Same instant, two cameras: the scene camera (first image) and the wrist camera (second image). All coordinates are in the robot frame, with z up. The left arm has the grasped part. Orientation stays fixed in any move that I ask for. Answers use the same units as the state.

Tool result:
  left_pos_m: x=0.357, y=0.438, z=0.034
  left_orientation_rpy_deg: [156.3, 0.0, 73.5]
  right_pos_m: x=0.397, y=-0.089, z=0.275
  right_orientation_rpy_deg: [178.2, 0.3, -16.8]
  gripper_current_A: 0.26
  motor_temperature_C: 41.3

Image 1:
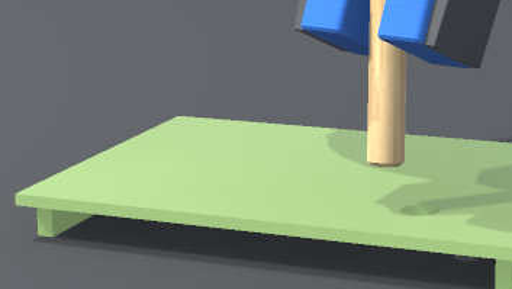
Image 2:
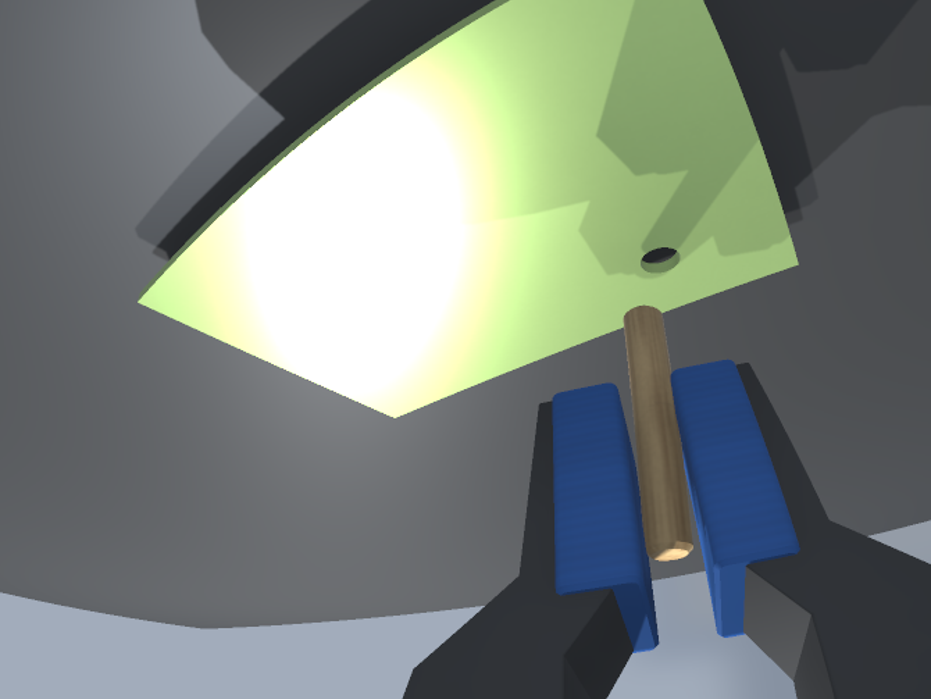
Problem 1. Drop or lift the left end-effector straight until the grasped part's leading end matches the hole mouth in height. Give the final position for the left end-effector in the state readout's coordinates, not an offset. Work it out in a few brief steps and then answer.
Now at x=0.357, y=0.438, z=0.034
Move by x=0.000, y=0.000, z=-0.007
x: 0.357 + 0.000 = 0.357
y: 0.438 + 0.000 = 0.438
z: 0.034 - 0.007 = 0.027
Answer: x=0.357, y=0.438, z=0.027
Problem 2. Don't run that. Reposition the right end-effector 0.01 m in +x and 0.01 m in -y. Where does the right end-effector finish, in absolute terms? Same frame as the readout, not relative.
x=0.407, y=-0.099, z=0.275
